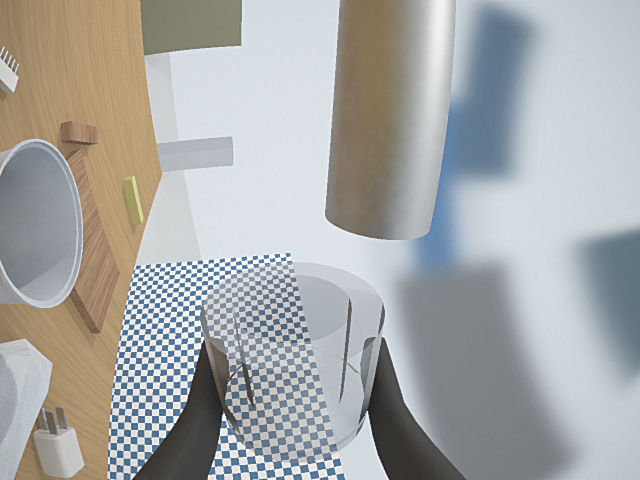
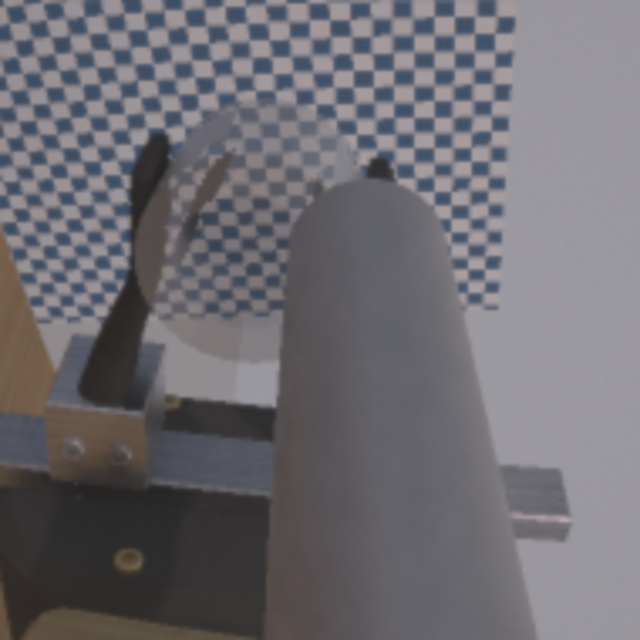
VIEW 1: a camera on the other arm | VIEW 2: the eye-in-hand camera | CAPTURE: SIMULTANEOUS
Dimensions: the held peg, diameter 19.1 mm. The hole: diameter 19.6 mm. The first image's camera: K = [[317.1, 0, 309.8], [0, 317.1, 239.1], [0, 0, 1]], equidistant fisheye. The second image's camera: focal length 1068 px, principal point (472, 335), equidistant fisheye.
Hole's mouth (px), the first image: (292, 303)
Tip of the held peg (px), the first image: (377, 218)
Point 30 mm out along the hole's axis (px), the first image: (289, 111)
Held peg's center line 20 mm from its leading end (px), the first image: (391, 104)
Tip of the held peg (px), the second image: (367, 252)
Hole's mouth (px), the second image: (246, 263)
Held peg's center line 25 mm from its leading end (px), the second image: (375, 362)
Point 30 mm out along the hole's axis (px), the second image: (214, 380)
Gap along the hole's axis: 11.7 mm
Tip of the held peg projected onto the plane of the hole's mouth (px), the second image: (369, 216)
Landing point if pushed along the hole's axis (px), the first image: (372, 275)
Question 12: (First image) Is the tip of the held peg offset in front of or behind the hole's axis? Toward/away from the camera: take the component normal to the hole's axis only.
Behind
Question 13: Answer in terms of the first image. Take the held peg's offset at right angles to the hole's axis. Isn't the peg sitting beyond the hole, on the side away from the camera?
Yes
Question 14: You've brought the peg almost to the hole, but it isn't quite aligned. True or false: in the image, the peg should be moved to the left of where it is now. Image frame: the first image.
True
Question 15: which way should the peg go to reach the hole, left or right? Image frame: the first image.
left
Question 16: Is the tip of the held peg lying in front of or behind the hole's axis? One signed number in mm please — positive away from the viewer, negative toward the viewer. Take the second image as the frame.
-9.6
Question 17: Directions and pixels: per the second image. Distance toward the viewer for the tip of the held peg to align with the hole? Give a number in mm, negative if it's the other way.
-9.6
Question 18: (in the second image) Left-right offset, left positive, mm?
-14.9 mm
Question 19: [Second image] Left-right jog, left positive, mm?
14.9 mm
